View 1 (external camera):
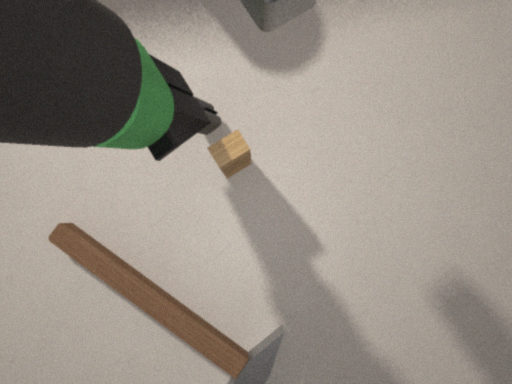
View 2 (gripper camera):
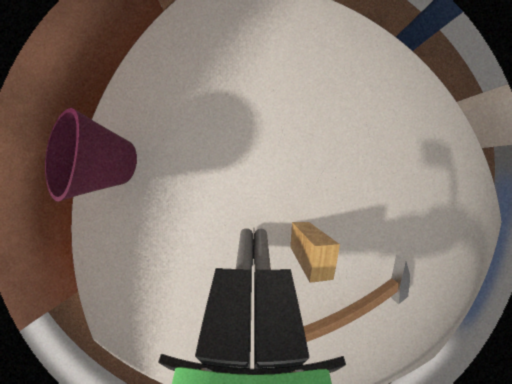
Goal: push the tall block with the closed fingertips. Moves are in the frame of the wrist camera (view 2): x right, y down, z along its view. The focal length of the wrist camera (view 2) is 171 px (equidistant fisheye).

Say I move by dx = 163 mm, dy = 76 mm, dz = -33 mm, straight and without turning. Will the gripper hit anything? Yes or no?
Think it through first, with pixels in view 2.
Path of the gripper's tip: (253, 237) to (395, 294)
Height above the table: 8 mm to 47 mm
After 18 mm, a finger hits the tall block at (309, 282).
Answer: Yes

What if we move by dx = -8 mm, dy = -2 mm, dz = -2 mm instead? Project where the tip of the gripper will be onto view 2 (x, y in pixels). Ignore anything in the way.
(245, 235)

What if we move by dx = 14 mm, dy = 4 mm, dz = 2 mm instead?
(267, 240)
